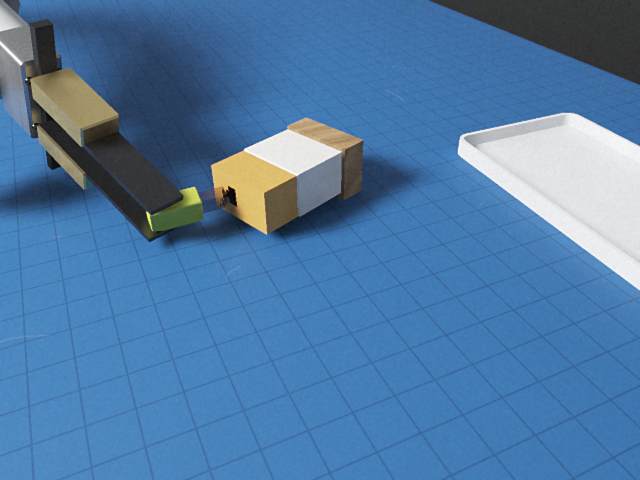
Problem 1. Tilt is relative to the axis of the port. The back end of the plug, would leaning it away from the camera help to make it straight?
No

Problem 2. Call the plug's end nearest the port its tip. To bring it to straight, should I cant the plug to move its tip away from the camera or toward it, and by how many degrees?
Tip away from the camera, 18°

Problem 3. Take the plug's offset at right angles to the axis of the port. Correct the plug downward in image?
Yes

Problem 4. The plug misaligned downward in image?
No

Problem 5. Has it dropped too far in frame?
No

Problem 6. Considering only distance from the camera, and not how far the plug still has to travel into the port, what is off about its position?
It is too far from the camera

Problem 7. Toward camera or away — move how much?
2.2 mm toward the camera.

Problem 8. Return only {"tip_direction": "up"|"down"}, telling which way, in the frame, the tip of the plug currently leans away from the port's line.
{"tip_direction": "down"}

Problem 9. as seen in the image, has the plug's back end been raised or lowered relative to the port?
it's been raised.

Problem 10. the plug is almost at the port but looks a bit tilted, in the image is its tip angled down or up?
its tip is angled down.
